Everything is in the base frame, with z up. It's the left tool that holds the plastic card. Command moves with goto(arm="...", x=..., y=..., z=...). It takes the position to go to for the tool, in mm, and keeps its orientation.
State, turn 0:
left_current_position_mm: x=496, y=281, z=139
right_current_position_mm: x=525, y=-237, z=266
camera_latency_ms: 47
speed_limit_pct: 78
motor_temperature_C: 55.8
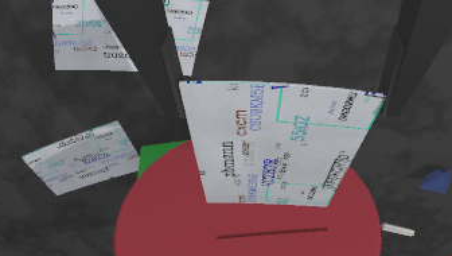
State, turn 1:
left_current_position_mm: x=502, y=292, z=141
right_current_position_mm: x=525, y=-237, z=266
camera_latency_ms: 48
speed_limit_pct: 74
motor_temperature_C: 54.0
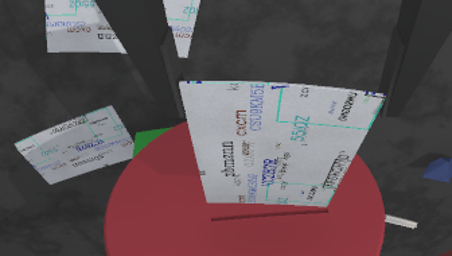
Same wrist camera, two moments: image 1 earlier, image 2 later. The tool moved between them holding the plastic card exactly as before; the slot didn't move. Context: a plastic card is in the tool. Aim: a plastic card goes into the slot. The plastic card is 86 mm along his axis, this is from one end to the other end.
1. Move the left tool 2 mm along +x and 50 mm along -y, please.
goto(arm="left", x=504, y=242, z=141)
